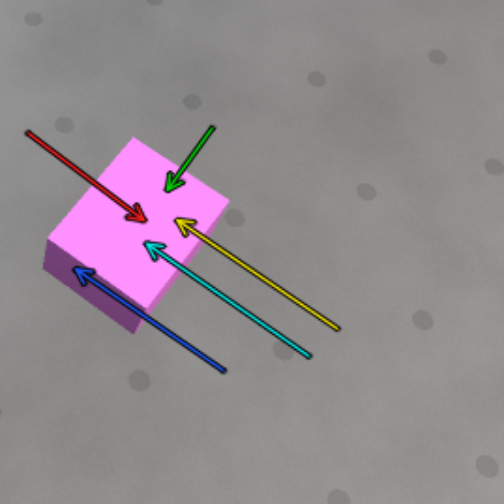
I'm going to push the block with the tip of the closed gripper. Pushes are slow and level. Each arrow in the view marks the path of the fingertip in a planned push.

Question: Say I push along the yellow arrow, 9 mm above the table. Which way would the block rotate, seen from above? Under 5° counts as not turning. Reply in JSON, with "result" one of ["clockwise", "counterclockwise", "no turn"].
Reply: {"result": "counterclockwise"}
